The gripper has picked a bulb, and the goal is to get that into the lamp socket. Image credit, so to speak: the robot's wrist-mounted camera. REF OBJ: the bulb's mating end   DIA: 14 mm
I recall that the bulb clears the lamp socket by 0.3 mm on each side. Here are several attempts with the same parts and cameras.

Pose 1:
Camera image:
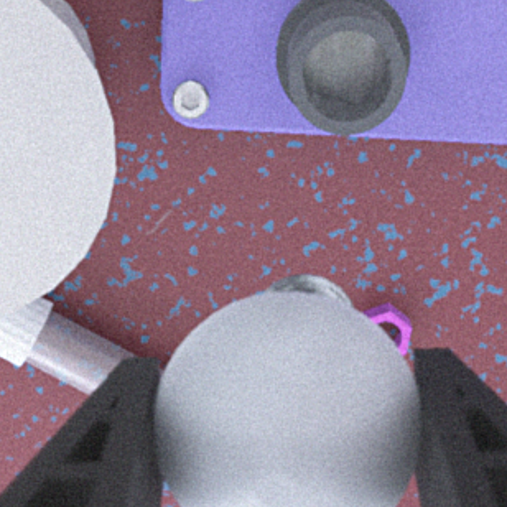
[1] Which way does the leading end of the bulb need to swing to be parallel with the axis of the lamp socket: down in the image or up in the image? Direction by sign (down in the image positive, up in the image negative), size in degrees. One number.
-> 1

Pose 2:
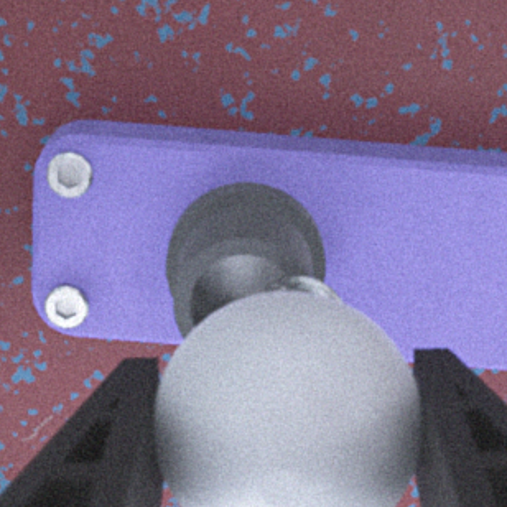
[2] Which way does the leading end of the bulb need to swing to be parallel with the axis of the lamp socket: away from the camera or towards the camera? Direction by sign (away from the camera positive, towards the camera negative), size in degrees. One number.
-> 0

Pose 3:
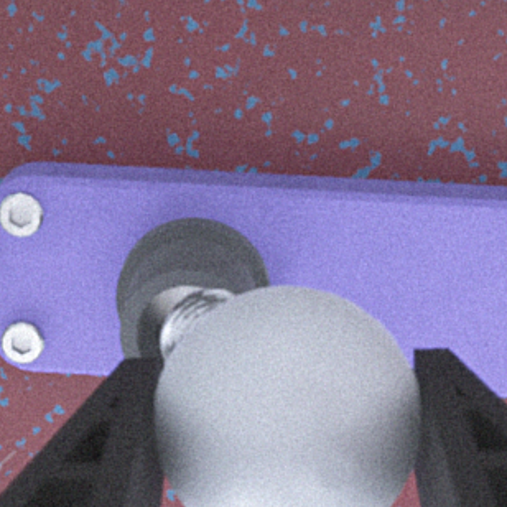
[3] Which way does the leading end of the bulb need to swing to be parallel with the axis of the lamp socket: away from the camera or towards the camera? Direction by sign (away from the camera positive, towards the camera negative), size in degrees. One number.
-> -4

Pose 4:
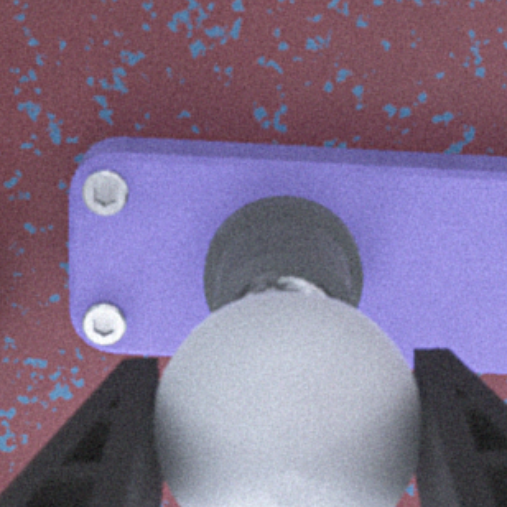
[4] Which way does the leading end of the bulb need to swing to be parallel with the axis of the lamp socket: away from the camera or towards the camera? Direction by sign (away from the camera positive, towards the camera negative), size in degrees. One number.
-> 0

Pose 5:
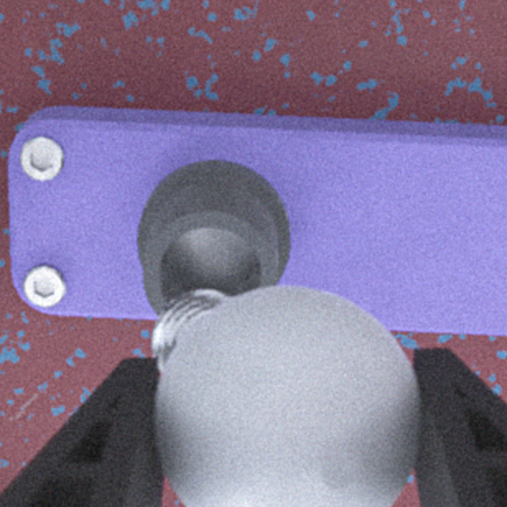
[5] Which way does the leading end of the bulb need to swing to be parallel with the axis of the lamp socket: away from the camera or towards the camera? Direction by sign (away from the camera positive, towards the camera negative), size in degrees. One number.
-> -6

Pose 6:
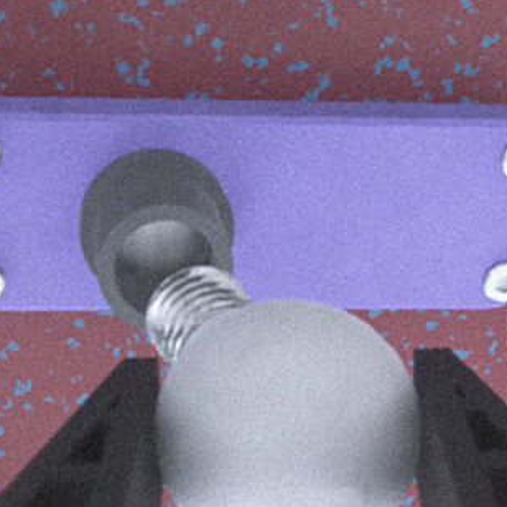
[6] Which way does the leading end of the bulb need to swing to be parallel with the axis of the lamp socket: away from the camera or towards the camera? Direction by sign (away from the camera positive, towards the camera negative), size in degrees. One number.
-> 7

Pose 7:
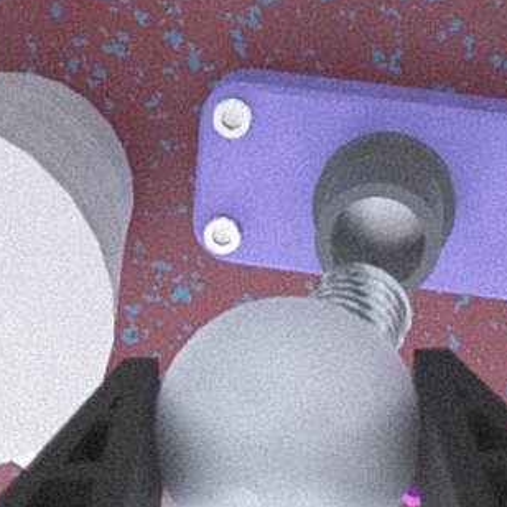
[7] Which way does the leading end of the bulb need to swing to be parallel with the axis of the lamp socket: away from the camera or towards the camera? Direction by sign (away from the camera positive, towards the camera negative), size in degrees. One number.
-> 5

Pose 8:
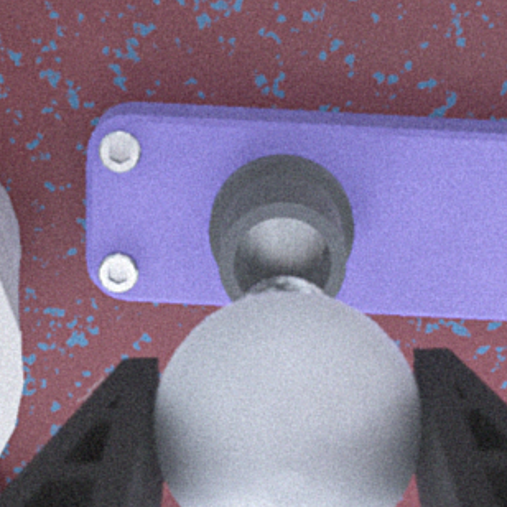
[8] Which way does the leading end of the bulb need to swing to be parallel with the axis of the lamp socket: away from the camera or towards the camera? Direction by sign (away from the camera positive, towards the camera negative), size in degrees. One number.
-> 0
